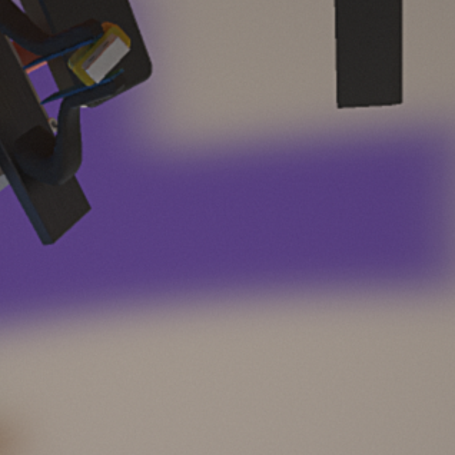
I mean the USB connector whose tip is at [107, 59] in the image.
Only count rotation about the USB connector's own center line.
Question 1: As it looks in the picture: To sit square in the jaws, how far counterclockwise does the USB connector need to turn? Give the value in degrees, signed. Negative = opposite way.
-19
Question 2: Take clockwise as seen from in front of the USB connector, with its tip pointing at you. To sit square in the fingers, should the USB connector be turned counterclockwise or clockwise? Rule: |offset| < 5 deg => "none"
clockwise
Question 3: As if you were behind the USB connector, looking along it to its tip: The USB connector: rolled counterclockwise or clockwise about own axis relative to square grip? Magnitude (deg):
clockwise, 19 deg
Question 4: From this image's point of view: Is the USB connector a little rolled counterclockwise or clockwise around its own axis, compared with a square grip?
counterclockwise
